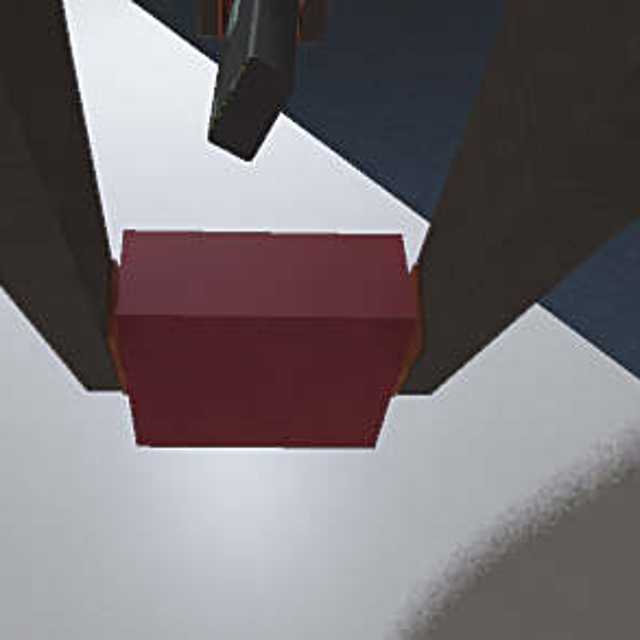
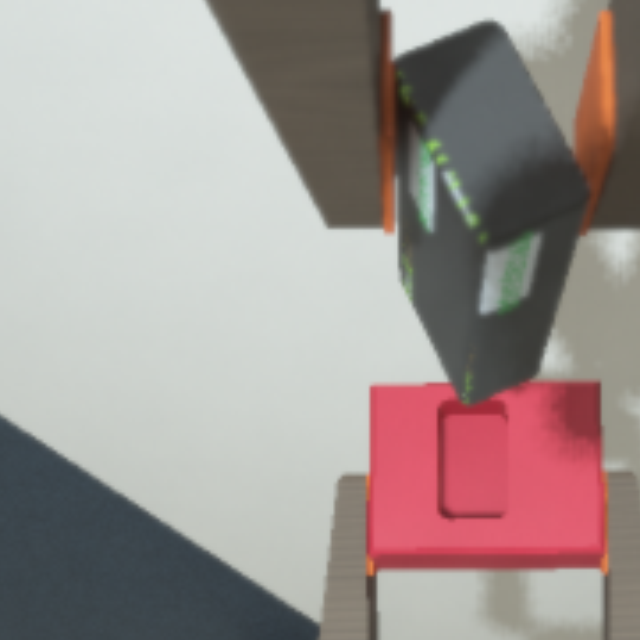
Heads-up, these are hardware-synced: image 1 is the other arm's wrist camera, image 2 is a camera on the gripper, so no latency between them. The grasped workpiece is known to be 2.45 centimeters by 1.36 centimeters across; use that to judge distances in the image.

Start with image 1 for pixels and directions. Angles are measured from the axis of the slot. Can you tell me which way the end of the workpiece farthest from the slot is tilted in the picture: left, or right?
Right
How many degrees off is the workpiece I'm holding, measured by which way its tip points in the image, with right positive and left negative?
-5°
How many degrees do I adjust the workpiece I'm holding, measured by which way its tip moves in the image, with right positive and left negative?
5°
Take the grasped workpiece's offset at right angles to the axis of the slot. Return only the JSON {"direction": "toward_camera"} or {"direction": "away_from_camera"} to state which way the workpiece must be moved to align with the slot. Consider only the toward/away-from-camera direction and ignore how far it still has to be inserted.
{"direction": "toward_camera"}
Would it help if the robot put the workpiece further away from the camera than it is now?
No
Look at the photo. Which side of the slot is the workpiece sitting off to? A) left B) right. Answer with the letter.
B
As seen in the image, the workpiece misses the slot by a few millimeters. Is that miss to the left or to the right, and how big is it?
To the right, 2 mm
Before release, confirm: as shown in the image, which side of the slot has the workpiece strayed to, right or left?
Right
